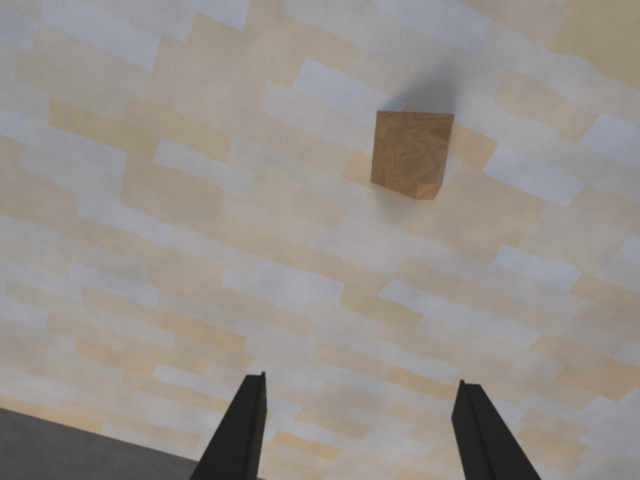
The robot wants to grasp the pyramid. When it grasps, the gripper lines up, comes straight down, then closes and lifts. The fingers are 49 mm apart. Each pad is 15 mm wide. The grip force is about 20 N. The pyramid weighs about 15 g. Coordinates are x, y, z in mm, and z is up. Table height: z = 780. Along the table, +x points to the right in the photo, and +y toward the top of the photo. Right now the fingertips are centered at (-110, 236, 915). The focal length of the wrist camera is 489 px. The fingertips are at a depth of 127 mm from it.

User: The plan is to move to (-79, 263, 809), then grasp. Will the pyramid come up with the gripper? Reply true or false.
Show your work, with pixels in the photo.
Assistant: Open fingertips: (369, 149) and (487, 153)
Their height above the table: 29 mm
Way in: clear.
The fingers overlap it by 18 mm from their tips.
Width at the pads: 17 mm
Once gripped, the pads press on it about 15° from head-on.
Weight: about 15 g
Center of mass: (414, 160), 6 mm horizontally from the middle of where it's gripped
The pads can hold that.
Answer: true
